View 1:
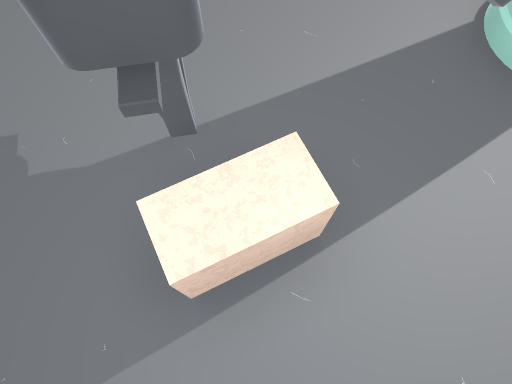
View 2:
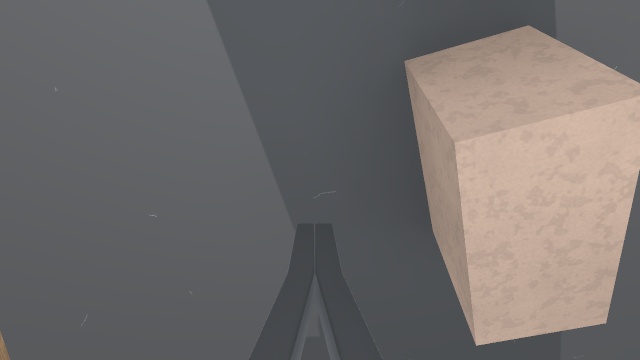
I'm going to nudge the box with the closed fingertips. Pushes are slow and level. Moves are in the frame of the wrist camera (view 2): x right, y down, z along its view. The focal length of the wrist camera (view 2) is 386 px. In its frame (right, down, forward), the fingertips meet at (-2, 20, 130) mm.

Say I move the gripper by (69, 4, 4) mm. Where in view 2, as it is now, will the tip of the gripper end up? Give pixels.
(511, 249)

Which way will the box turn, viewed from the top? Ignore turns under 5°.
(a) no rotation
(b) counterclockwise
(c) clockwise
b

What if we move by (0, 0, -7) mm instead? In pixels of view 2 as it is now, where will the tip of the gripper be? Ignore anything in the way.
(314, 242)

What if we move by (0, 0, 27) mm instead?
(315, 229)

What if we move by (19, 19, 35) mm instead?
(359, 270)
